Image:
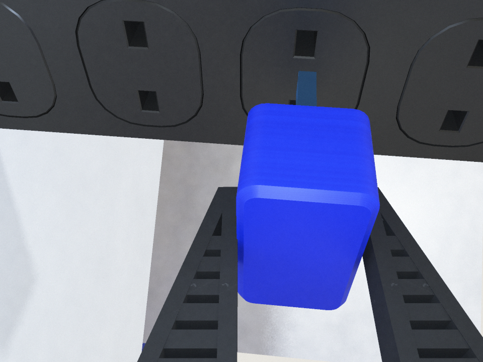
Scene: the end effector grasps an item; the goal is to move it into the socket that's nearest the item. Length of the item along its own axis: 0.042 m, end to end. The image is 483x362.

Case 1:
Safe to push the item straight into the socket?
Yes. It's lined up and straight, so guide it straight in.
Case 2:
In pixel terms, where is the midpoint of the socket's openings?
(301, 80)
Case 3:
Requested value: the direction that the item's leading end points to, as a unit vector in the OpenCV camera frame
[0.10, -0.75, 0.66]
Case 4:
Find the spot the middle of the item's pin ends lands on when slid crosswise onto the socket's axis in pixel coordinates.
(300, 117)
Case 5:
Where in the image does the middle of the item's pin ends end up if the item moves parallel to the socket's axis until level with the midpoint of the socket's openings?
(302, 80)
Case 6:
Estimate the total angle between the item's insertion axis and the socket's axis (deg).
0°
